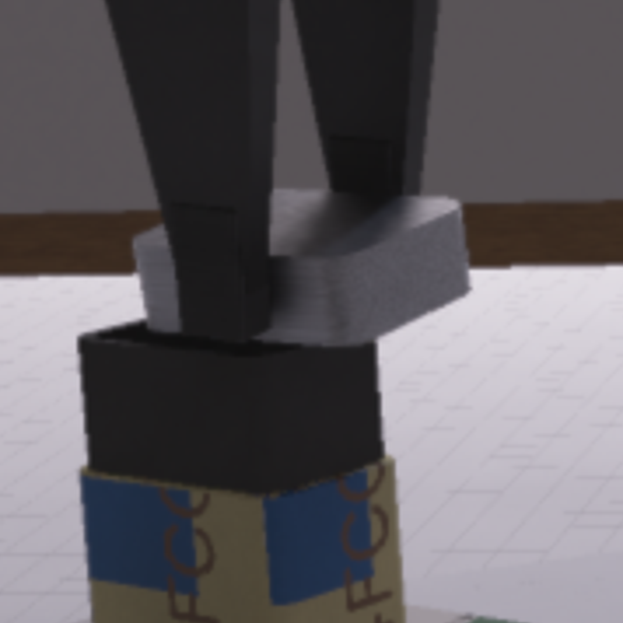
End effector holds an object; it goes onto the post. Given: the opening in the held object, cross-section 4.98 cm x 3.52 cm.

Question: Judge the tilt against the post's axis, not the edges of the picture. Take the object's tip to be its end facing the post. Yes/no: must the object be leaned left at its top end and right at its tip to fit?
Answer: no
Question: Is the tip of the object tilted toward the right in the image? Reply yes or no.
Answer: yes
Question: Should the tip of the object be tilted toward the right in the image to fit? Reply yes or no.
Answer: no
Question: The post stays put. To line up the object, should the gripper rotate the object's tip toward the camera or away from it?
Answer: Rotate the tip 5° toward the camera.
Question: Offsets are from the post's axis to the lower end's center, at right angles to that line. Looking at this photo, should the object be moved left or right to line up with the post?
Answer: It should be moved left.
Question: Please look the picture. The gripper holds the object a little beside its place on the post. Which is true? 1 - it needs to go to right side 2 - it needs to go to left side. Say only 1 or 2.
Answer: 2
